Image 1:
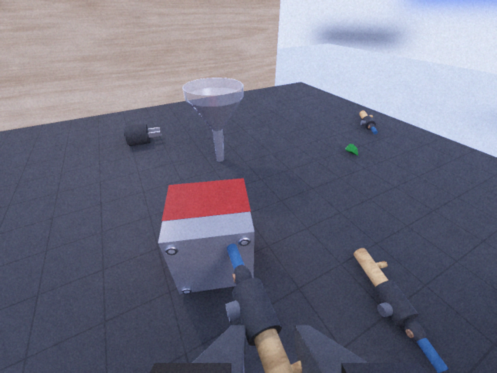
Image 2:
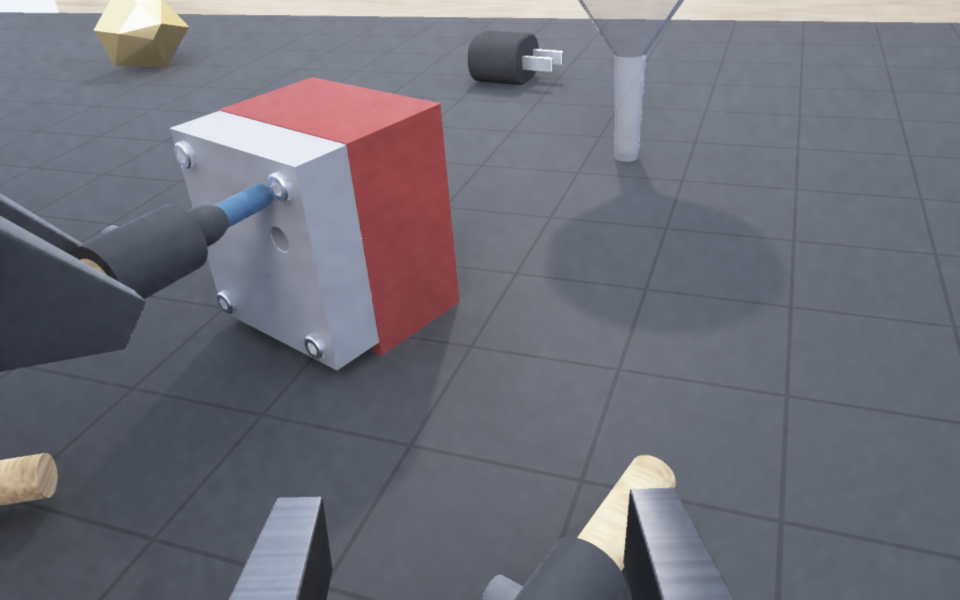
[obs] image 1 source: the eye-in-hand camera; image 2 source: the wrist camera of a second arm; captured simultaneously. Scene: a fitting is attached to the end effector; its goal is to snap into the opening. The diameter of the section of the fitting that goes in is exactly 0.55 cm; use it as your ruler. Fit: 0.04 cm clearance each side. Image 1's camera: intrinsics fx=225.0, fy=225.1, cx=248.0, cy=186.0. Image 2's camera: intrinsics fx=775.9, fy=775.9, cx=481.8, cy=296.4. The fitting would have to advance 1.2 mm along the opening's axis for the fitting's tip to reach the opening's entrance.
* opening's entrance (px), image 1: (233, 257)
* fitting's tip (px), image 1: (231, 247)
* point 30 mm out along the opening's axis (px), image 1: (239, 313)
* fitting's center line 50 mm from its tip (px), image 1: (271, 351)
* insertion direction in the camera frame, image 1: [-0.15, -0.63, 0.76]
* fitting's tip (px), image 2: (263, 194)
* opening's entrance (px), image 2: (279, 239)
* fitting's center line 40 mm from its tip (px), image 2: (115, 271)
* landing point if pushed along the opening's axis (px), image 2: (267, 193)
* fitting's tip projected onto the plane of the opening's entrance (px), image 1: (231, 245)
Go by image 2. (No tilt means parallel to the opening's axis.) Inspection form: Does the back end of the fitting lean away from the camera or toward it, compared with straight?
The back end leans 12° toward the camera.
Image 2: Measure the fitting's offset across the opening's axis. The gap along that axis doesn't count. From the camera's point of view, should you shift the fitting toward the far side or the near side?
The far side
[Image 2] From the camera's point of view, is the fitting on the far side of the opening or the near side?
The near side
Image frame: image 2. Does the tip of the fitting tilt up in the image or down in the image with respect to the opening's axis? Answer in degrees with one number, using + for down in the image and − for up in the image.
-3
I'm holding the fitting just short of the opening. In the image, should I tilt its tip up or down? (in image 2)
Down
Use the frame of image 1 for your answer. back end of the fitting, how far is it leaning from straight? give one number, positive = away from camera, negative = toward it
-3°
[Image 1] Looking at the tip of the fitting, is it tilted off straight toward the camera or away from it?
Away
